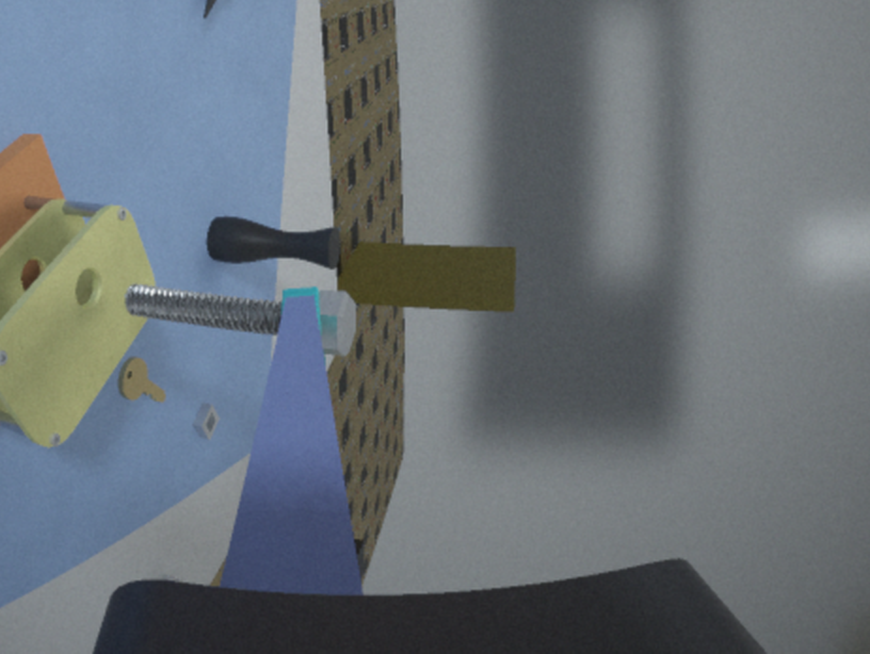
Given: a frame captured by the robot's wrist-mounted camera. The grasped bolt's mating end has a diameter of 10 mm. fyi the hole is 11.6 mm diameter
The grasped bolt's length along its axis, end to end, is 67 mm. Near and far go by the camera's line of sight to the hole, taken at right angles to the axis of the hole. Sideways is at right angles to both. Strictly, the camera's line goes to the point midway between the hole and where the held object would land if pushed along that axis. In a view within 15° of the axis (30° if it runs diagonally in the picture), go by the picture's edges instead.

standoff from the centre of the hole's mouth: 12 mm
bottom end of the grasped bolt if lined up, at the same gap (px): (121, 294)
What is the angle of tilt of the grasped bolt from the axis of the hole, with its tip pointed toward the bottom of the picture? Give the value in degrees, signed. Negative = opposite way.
1
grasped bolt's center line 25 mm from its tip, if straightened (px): (206, 311)
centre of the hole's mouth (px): (89, 288)
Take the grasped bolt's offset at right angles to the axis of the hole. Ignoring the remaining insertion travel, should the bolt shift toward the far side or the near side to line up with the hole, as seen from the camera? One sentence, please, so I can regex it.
It should shift toward the near side.
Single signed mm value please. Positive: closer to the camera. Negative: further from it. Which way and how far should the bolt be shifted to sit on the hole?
6
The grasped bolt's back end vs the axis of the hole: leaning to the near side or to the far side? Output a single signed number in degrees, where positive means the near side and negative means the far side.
1
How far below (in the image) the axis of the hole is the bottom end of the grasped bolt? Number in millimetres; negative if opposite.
1
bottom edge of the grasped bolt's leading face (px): (130, 314)
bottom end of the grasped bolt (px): (132, 299)
